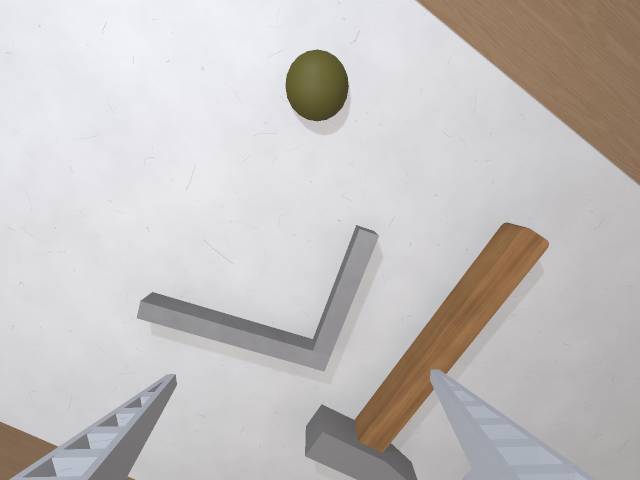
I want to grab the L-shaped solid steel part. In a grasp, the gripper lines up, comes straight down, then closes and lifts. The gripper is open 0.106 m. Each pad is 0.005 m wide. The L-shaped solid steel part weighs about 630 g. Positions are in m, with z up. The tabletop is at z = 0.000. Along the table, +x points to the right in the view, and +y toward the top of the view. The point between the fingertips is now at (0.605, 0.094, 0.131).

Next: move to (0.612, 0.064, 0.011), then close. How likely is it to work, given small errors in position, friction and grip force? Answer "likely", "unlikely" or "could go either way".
could go either way

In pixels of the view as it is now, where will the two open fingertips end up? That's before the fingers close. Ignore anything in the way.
(256, 309) and (379, 307)
